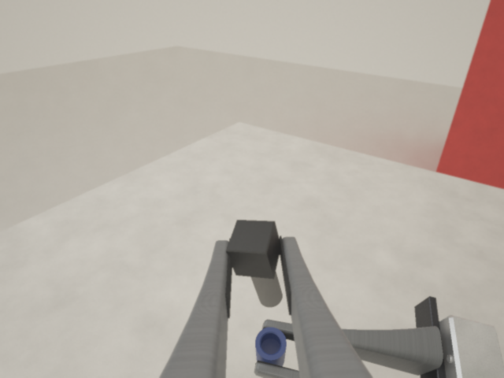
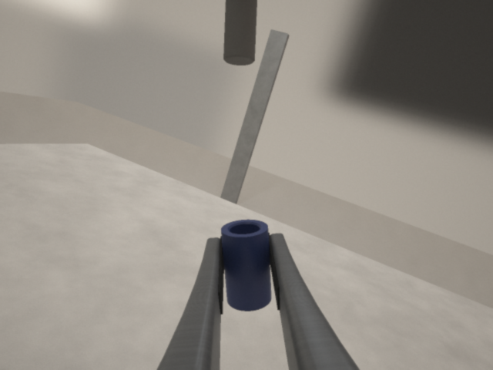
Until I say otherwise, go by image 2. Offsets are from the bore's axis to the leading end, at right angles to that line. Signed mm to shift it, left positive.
2.2 mm
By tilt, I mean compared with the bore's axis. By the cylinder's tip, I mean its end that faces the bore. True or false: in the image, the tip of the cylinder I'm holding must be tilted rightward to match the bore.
True
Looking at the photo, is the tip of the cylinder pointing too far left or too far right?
It's pointing too far left.
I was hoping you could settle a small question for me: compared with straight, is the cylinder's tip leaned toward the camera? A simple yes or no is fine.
Yes
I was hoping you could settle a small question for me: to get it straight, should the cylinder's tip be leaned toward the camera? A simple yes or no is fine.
No
